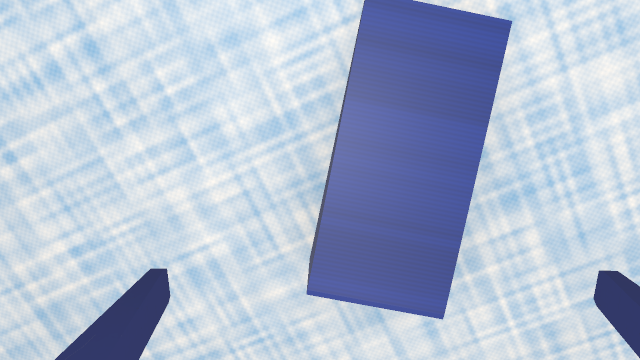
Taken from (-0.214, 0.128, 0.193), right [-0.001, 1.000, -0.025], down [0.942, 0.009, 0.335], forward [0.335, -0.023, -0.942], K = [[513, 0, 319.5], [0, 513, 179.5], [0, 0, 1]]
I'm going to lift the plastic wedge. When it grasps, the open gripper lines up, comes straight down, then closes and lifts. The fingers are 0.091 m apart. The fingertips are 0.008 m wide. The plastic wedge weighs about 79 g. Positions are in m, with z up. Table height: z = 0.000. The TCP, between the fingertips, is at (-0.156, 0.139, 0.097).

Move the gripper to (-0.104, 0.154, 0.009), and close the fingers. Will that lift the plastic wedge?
No

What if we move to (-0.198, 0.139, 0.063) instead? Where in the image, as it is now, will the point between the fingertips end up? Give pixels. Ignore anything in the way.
(375, 65)

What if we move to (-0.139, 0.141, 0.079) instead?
(382, 304)

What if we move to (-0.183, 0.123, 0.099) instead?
(307, 163)

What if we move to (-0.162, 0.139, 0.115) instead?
(390, 307)

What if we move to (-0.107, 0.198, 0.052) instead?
(546, 345)
